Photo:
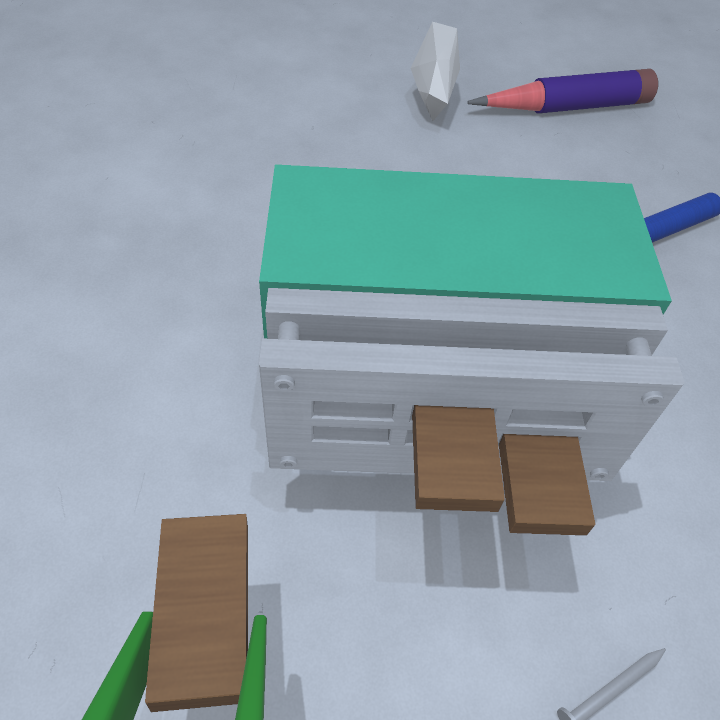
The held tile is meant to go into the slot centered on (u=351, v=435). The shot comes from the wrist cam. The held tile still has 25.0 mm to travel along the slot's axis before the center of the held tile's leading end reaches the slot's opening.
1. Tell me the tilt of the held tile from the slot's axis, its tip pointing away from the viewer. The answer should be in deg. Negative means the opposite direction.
5
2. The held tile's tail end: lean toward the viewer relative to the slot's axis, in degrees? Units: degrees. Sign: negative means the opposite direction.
5
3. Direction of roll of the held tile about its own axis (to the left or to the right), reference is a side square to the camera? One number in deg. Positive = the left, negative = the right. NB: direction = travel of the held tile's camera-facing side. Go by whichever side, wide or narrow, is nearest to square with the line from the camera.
7
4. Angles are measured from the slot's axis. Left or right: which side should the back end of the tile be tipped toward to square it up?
Left
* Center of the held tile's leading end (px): (205, 522)
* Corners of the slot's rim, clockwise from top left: (313, 427), (390, 430), (388, 443), (313, 440)
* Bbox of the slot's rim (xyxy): [313, 427, 390, 443]
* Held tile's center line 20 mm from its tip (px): (202, 607)
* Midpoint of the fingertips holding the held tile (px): (205, 634)
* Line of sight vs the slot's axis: 59°
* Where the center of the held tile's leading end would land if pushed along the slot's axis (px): (220, 429)
